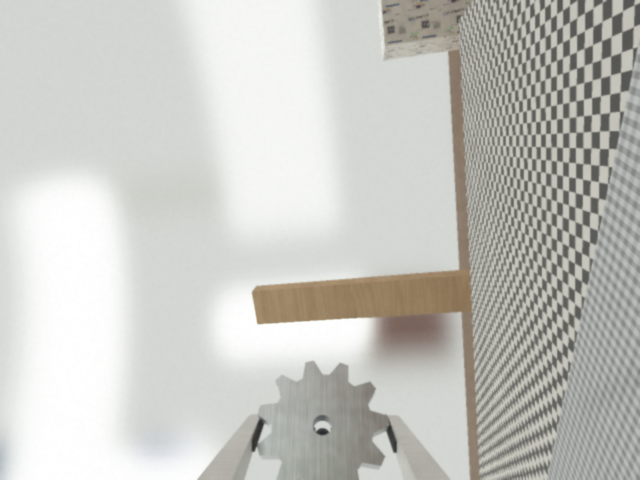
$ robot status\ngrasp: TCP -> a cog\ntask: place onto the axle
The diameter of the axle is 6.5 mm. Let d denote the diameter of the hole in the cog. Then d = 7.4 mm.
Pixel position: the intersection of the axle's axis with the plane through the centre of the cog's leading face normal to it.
(322, 434)
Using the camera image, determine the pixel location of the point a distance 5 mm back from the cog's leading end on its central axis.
(322, 427)
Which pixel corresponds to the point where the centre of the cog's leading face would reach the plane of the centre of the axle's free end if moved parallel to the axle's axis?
(322, 431)
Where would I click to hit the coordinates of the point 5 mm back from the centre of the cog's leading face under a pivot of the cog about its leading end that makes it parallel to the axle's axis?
(322, 427)
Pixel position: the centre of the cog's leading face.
(322, 430)
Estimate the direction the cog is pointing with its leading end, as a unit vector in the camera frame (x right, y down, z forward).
[0.01, 0.58, 0.81]
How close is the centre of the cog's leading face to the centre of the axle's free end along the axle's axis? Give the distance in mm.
Hard to tell when looking along the axis: roughly 0 to 7 mm. A side view would settle it.
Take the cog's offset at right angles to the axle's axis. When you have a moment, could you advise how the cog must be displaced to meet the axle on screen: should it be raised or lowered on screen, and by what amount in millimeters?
Lowered, 2 mm
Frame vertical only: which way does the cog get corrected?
Toward the bottom
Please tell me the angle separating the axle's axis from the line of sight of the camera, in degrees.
11
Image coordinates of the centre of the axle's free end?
(322, 435)
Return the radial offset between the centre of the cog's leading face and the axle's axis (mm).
2
